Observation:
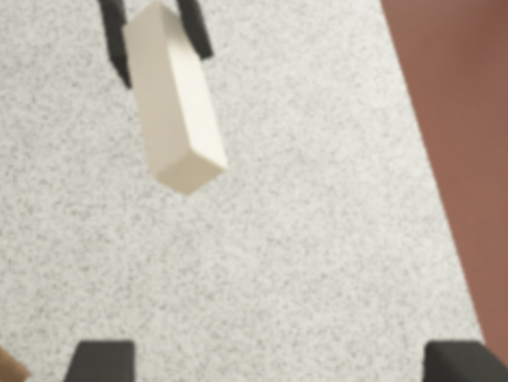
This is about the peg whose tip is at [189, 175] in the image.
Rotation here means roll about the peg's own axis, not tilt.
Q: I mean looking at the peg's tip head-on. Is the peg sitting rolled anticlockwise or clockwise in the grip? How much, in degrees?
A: Anticlockwise, 22°
